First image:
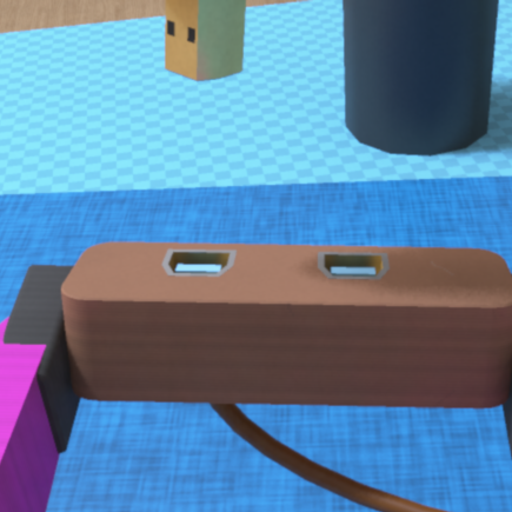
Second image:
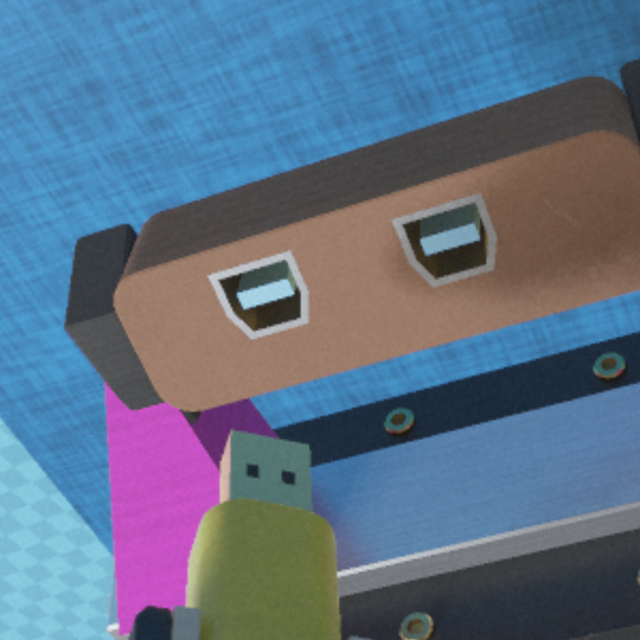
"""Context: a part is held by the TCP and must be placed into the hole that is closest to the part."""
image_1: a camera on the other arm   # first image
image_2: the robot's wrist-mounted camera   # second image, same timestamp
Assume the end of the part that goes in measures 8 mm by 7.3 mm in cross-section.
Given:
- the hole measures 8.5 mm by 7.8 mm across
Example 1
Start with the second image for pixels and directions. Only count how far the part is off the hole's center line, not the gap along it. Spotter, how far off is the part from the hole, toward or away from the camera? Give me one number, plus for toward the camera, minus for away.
-1.9 mm
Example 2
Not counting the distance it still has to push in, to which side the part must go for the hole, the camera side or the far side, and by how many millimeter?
To the camera side, 1.9 mm.
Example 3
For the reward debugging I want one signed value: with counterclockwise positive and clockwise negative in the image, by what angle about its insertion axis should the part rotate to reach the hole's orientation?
37°
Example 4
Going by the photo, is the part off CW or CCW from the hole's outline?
It's off 37° CW.
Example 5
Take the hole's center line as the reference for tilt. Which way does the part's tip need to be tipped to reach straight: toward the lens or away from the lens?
Away from the lens, by 3°.
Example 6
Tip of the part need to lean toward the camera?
No
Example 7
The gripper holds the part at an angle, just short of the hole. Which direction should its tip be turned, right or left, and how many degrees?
Right, 7 degrees
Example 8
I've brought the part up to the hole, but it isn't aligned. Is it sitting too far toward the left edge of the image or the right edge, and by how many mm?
The right edge, 3.4 mm
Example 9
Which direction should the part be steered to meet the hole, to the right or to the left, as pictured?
It should be steered to the left.
